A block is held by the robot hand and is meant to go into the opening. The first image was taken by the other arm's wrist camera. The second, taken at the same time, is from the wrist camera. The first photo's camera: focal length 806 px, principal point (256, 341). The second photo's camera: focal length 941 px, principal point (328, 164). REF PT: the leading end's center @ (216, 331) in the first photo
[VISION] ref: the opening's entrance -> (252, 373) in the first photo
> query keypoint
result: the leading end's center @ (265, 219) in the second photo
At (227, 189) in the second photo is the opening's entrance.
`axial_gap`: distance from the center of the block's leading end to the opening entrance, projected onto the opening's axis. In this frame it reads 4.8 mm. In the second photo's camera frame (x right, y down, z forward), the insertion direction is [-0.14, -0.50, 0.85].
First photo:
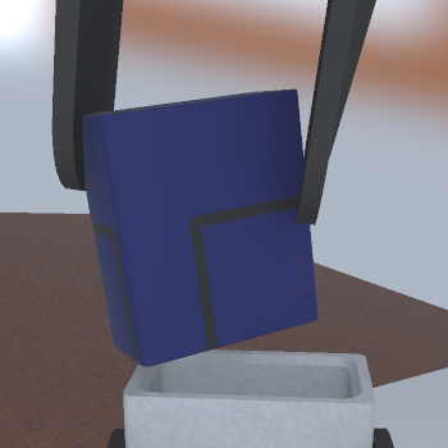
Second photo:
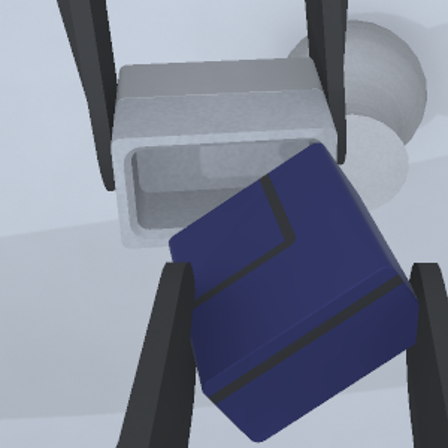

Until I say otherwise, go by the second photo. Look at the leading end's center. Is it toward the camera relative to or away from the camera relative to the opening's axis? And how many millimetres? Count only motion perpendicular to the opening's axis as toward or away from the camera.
away, 2.6 mm
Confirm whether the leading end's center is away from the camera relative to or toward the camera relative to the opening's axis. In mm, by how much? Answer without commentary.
away, 2.6 mm
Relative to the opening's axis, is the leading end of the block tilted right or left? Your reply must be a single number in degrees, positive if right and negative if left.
-7
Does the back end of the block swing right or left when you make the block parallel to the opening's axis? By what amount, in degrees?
left, 7°
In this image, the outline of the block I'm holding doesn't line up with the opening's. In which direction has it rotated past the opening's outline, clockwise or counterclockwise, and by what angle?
Counterclockwise, 31°.
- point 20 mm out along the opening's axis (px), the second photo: (236, 276)
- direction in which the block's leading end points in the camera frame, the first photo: [0.11, 0.94, 0.32]
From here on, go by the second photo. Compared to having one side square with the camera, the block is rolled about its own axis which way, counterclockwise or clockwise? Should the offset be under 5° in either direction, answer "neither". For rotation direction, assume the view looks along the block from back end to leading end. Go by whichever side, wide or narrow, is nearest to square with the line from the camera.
counterclockwise
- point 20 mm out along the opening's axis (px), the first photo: (254, 219)
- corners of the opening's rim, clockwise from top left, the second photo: (129, 154), (319, 143), (318, 222), (138, 234)
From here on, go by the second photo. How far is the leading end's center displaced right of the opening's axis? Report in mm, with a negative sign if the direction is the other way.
4.6
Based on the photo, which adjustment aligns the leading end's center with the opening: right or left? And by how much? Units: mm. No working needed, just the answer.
left, 4.6 mm
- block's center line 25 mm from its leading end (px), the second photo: (312, 336)
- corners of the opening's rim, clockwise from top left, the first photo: (161, 353), (348, 359), (354, 395), (144, 389)
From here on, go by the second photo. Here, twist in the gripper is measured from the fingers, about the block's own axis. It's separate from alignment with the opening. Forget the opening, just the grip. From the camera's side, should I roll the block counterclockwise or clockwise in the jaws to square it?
clockwise
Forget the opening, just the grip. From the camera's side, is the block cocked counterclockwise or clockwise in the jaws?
counterclockwise
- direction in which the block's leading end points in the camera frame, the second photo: [-0.27, -0.48, 0.83]
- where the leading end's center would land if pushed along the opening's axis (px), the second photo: (262, 201)
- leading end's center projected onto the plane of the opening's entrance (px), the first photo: (216, 366)
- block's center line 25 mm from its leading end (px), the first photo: (190, 135)
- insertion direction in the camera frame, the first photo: [-0.01, 0.95, 0.32]
